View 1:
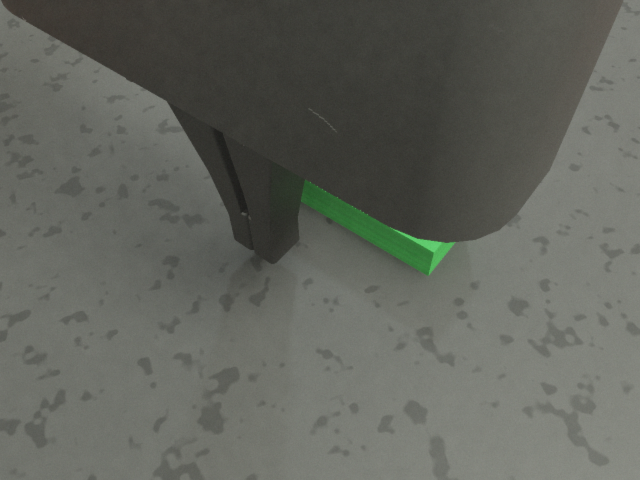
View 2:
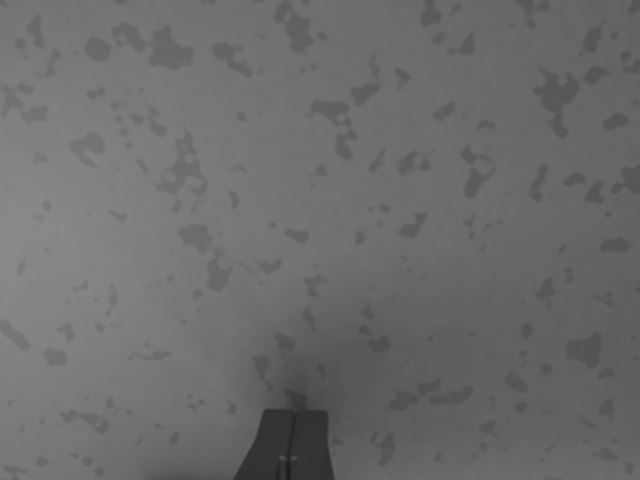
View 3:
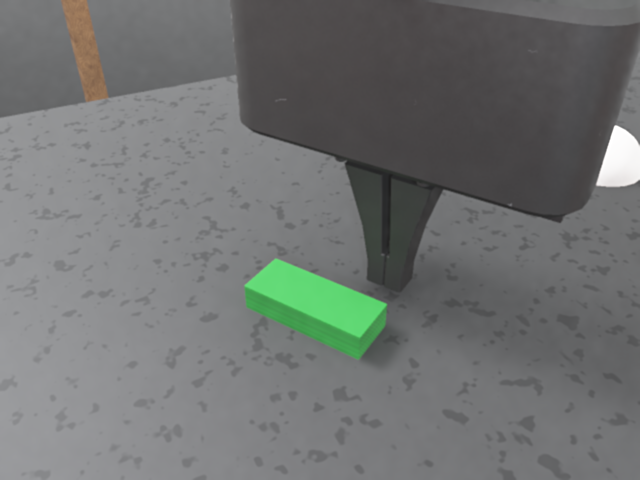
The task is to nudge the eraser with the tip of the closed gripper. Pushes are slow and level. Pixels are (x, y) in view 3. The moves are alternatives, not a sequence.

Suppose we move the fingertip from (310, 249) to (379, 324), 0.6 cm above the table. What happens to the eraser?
It slides, and turns clockwise by about 15° (seen from above).

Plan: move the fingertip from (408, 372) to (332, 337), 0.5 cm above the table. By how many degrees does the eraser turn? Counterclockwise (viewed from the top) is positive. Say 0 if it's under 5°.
-7

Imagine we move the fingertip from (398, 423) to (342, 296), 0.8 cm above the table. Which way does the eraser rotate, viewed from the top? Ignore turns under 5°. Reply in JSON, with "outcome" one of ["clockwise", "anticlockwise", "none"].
{"outcome": "anticlockwise"}

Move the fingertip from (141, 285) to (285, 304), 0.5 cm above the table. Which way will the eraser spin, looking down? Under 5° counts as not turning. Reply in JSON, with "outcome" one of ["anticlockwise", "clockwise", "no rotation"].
{"outcome": "no rotation"}

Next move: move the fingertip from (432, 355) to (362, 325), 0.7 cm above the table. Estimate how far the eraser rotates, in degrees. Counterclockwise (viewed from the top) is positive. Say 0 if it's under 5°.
0

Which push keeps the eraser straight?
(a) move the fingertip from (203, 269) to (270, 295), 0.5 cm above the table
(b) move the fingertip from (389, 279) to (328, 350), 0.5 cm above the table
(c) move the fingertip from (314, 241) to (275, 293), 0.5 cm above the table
(a)

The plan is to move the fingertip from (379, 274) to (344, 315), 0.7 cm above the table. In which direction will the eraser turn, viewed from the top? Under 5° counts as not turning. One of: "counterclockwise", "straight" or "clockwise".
clockwise

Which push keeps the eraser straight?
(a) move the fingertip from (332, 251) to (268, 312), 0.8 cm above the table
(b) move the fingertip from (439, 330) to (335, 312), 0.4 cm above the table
(b)
